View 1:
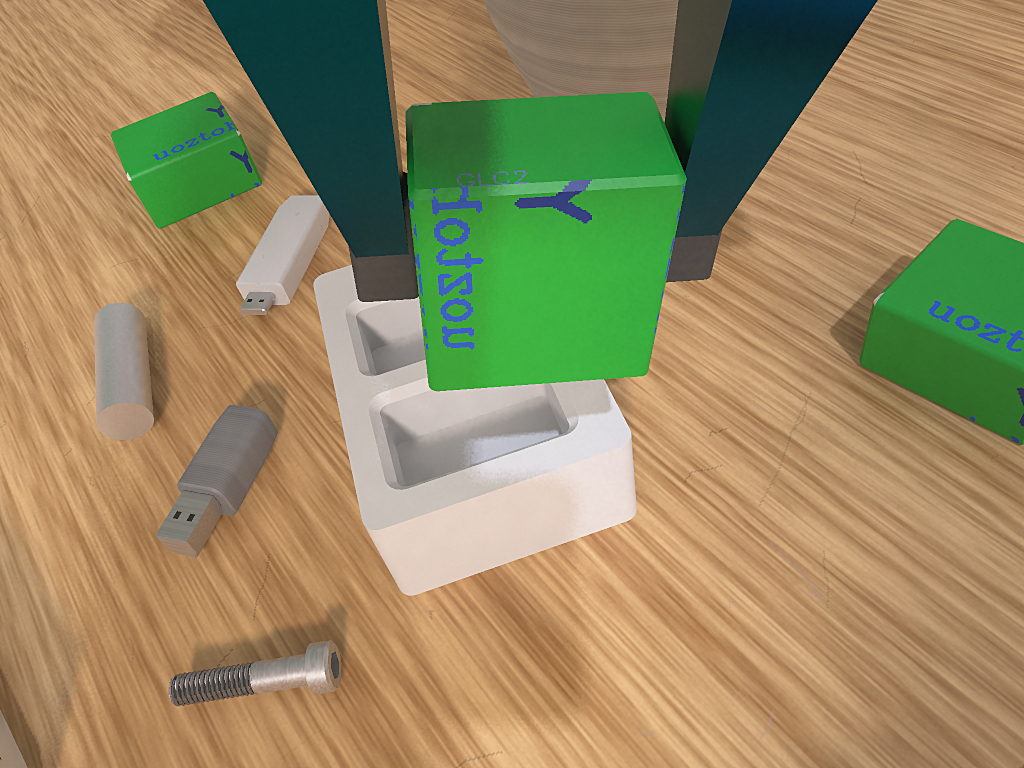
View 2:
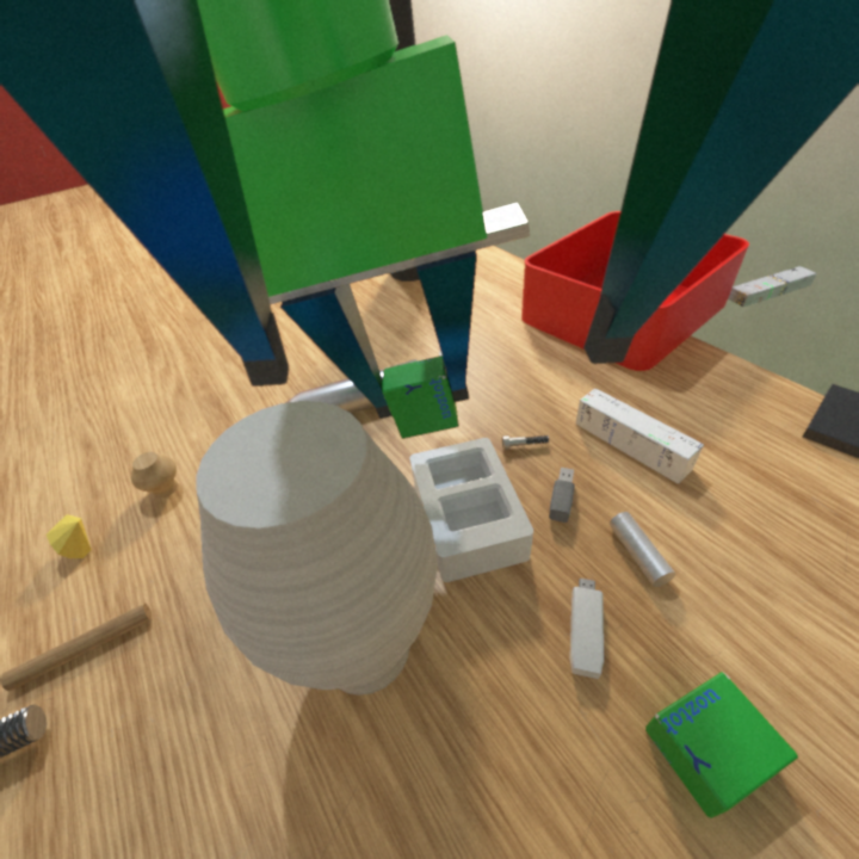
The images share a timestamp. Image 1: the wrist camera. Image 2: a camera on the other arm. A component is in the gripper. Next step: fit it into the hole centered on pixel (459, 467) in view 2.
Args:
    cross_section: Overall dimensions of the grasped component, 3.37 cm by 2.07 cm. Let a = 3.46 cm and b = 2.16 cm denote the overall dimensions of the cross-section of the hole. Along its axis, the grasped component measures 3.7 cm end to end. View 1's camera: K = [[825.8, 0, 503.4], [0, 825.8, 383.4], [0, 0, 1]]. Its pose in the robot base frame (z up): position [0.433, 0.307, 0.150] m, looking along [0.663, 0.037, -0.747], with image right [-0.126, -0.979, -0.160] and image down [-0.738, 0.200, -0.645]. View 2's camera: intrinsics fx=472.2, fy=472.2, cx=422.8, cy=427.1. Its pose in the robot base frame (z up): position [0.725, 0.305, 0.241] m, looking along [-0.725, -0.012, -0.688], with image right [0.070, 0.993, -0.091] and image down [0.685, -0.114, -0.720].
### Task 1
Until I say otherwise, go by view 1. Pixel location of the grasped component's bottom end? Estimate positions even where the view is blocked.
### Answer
(532, 338)
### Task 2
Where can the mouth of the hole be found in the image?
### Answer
(470, 412)
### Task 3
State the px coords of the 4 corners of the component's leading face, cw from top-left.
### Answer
(430, 304), (619, 291), (642, 375), (434, 390)
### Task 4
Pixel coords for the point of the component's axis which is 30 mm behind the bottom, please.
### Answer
(538, 181)
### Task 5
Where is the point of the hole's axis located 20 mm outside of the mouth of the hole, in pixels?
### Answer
(448, 343)
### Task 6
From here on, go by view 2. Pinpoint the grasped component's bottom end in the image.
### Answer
(429, 422)
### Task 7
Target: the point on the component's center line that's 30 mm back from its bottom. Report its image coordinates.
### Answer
(416, 382)
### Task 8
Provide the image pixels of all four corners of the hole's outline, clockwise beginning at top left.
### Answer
(427, 461), (481, 448), (492, 474), (435, 487)
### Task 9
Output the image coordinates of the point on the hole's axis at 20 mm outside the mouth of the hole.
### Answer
(457, 444)
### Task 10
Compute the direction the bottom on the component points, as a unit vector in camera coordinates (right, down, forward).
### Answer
[0.25, 0.71, 0.66]
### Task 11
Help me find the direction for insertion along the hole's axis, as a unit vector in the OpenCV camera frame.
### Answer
[0.09, 0.72, 0.69]
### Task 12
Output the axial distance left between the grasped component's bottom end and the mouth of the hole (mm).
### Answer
28.9 mm
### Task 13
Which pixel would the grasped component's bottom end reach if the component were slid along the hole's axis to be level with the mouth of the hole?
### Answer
(433, 456)
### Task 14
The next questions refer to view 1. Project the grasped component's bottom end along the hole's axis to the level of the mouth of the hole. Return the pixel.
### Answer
(553, 445)
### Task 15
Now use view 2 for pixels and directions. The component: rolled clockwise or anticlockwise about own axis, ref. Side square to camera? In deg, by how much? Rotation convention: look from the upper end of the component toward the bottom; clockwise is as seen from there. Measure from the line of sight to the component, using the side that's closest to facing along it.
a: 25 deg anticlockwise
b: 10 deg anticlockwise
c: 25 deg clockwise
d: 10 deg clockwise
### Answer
d
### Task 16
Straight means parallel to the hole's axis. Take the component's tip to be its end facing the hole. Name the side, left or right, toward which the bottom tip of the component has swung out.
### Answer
right
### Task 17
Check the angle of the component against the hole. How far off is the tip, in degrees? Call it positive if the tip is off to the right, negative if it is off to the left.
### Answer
+9°
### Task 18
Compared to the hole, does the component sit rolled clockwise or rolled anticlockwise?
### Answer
Clockwise
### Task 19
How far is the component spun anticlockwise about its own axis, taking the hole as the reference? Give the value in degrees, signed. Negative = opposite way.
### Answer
-11
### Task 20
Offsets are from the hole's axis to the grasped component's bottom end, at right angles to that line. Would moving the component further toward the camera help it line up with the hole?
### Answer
Yes
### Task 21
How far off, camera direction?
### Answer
11.2 mm too far from the camera.
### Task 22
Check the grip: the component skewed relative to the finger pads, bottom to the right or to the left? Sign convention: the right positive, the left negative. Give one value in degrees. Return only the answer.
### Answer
0
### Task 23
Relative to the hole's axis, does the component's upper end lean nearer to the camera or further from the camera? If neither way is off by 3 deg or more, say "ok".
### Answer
ok
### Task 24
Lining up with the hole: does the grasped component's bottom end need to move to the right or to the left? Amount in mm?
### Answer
Right, 15.1 mm
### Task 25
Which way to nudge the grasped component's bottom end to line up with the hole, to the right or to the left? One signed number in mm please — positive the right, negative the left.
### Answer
15.1
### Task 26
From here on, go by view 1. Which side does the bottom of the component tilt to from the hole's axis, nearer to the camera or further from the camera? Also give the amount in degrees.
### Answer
Further, 2 deg
